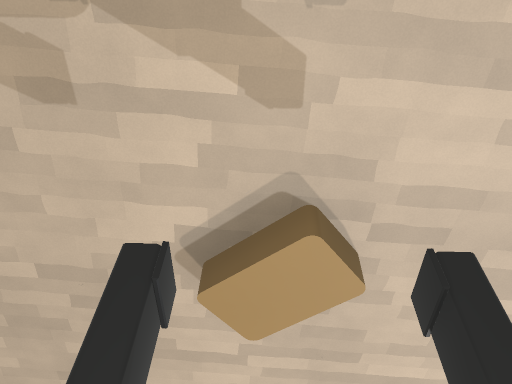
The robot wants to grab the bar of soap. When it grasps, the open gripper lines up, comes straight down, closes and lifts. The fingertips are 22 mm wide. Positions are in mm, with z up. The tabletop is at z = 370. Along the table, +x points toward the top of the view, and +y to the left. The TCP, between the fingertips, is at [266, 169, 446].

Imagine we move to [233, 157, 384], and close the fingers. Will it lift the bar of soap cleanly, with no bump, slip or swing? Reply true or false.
false

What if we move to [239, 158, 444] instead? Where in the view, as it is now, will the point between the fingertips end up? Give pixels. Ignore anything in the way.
[321, 318]

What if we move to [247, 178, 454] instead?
[265, 326]
